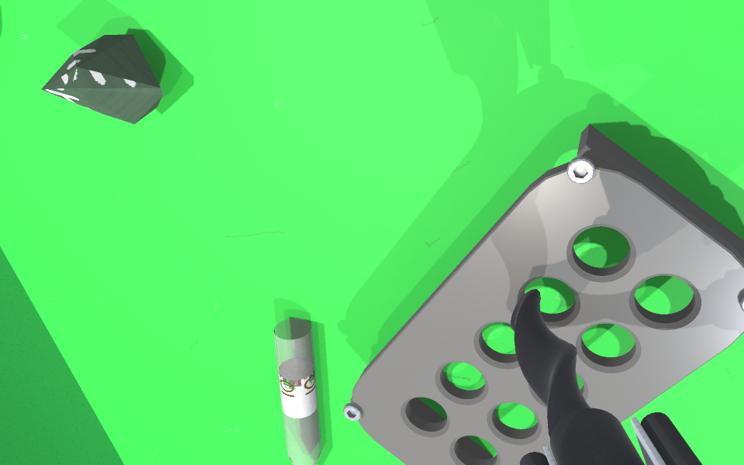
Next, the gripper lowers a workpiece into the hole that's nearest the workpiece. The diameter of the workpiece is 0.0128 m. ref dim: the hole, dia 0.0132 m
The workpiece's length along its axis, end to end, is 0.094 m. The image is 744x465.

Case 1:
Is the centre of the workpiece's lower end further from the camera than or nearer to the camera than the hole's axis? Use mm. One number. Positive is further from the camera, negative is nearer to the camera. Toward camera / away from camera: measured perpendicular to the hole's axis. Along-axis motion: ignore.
2.1

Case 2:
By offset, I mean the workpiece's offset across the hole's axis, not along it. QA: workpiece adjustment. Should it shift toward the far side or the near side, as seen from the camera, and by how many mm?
Near side, 2.1 mm

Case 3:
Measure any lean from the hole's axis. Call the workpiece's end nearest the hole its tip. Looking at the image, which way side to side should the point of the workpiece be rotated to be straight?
Right

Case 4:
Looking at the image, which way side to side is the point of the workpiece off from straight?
Left

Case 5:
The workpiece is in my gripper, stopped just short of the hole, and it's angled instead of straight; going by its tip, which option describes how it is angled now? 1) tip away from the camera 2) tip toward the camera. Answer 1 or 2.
1
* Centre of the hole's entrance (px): [548, 302]
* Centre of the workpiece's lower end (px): [525, 310]
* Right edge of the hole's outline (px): [574, 308]
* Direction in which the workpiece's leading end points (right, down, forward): [0.03, -0.31, 0.95]
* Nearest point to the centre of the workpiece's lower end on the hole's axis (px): [547, 308]
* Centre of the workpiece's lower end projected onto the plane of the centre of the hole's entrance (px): [527, 304]
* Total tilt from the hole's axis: 20 degrees
